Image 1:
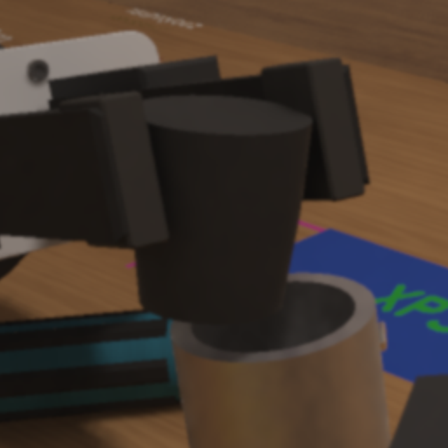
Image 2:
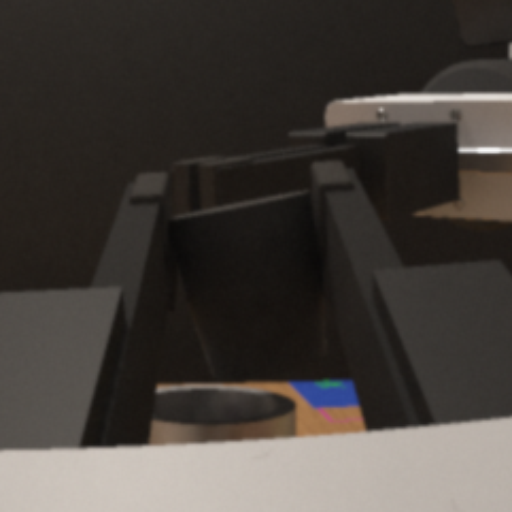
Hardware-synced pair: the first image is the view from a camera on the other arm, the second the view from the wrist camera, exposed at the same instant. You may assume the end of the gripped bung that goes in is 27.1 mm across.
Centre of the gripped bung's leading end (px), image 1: (211, 301)
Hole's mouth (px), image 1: (274, 315)
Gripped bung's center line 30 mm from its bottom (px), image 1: (220, 125)
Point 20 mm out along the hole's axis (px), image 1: (259, 209)
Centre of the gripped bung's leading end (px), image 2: (269, 363)
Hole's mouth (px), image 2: (207, 403)
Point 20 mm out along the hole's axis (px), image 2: (208, 302)
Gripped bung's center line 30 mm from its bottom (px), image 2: (239, 214)
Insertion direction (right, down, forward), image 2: [-0.01, 1.00, -0.01]
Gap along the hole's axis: 7.7 mm
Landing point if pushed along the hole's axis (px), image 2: (268, 401)
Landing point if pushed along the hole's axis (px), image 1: (217, 342)

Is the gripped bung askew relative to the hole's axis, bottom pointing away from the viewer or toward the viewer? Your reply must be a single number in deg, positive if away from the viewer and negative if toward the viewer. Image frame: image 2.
0

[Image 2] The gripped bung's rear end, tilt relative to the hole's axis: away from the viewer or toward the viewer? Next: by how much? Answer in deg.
0°

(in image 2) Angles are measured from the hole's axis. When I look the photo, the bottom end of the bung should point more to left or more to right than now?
left

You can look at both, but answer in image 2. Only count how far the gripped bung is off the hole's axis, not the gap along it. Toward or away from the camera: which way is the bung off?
Away from the camera

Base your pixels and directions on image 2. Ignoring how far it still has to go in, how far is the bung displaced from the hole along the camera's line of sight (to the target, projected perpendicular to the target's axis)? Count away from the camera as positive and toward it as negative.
+2.5 mm
